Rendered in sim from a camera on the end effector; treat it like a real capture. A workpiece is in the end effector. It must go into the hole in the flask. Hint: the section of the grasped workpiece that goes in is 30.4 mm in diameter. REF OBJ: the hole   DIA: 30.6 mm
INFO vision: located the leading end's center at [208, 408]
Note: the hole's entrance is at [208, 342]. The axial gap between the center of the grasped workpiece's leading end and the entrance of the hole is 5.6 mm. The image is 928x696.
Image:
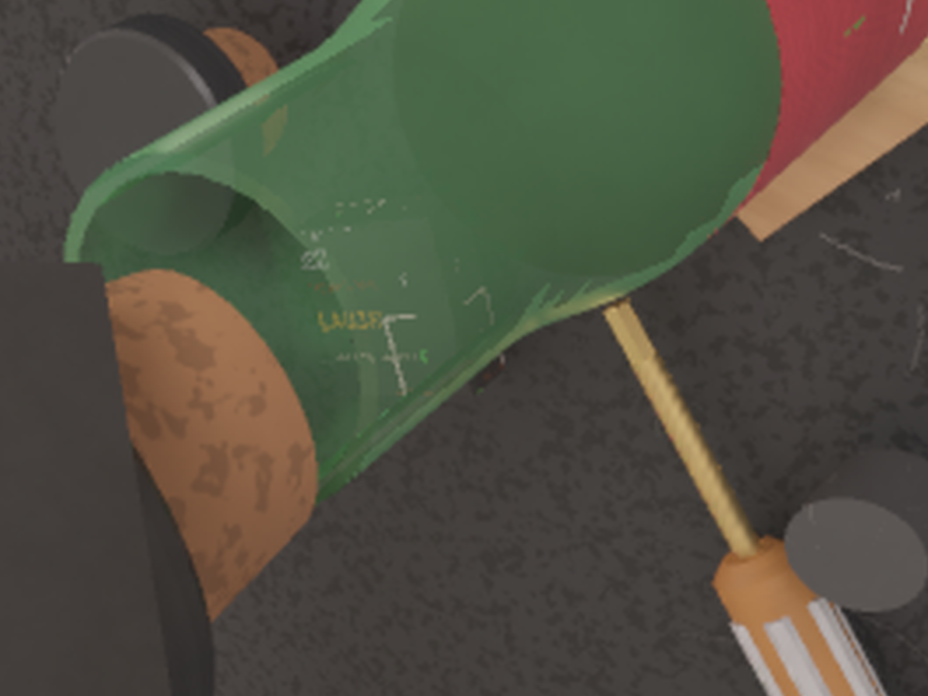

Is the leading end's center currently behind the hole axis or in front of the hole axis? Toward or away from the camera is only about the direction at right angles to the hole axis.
in front
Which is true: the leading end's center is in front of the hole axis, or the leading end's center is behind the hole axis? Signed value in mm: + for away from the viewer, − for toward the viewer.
-1.4
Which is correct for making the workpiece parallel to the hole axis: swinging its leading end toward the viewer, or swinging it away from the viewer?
away
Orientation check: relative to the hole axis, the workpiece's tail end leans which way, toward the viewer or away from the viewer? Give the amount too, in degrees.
10° away
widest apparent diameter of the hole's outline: 354 px
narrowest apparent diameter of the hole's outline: 241 px
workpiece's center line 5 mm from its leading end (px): [162, 437]
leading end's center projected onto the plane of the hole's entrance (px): [248, 378]
